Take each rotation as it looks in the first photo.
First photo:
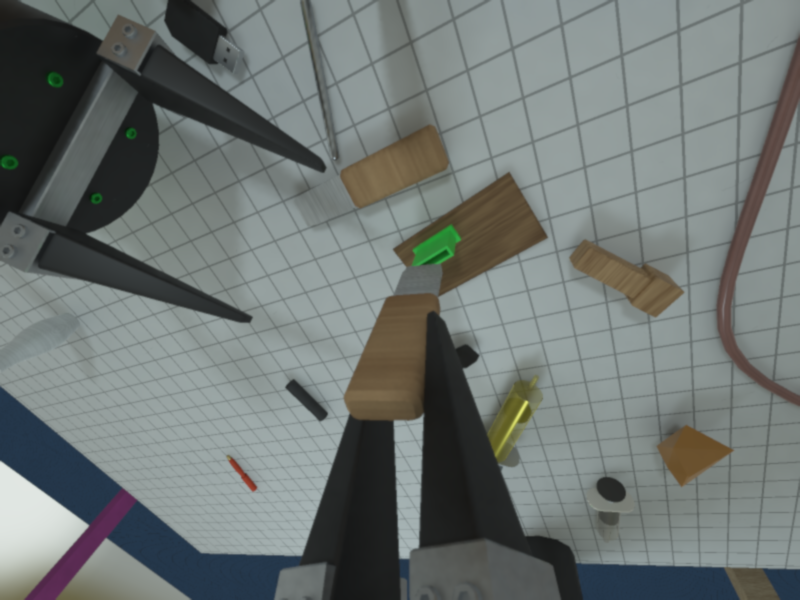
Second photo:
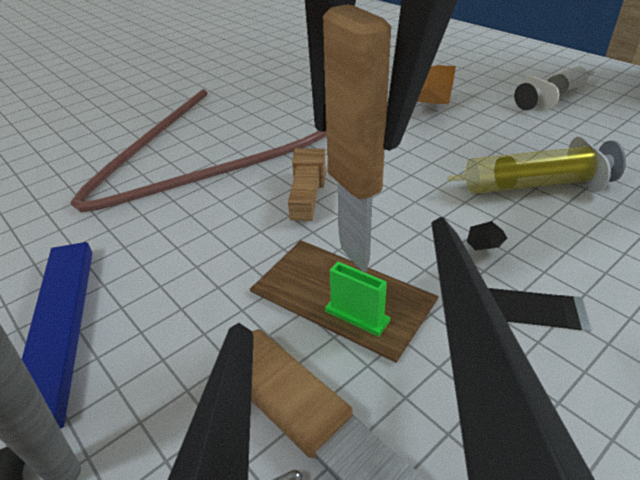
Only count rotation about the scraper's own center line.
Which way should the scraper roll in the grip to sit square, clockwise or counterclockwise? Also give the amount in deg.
Counterclockwise, 27°

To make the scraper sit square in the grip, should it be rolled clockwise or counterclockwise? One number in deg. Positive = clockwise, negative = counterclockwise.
-27
